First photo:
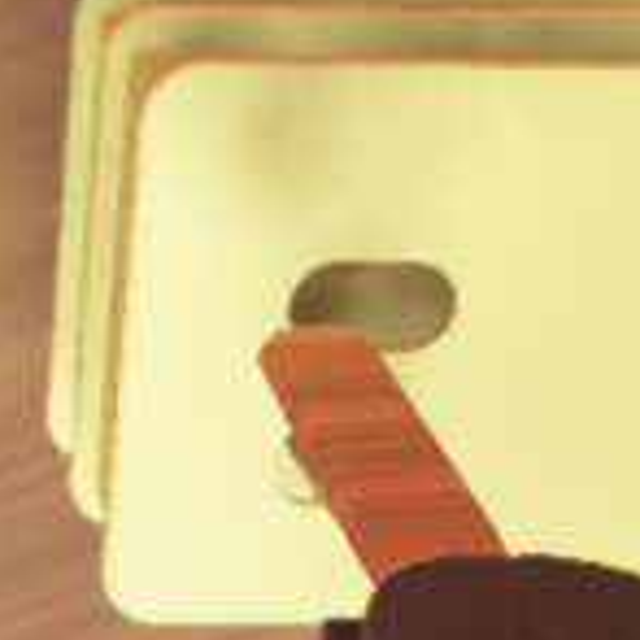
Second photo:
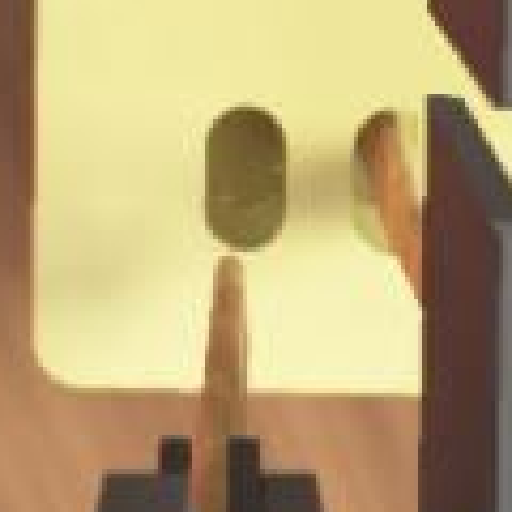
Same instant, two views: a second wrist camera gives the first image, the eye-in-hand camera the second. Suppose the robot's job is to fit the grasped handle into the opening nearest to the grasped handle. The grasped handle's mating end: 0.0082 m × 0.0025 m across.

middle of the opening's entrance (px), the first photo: (372, 307)
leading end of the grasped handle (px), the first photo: (304, 336)
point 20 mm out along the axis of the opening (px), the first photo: (446, 401)
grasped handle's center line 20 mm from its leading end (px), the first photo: (360, 432)
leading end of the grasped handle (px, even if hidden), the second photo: (234, 289)
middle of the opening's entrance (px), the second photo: (245, 178)
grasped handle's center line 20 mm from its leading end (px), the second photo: (227, 370)
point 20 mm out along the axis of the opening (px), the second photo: (247, 231)
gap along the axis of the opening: 9 mm
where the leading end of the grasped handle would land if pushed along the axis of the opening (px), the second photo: (234, 262)
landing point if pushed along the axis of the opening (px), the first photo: (276, 295)
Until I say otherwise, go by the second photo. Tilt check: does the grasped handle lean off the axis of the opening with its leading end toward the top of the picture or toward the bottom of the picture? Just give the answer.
up
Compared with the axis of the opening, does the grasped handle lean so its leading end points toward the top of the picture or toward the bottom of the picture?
up
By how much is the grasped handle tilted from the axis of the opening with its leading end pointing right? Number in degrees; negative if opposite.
2
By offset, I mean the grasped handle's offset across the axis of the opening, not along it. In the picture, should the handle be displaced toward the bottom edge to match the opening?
No
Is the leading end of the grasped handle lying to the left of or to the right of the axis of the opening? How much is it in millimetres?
1 mm left
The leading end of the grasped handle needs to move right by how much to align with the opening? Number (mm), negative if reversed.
1
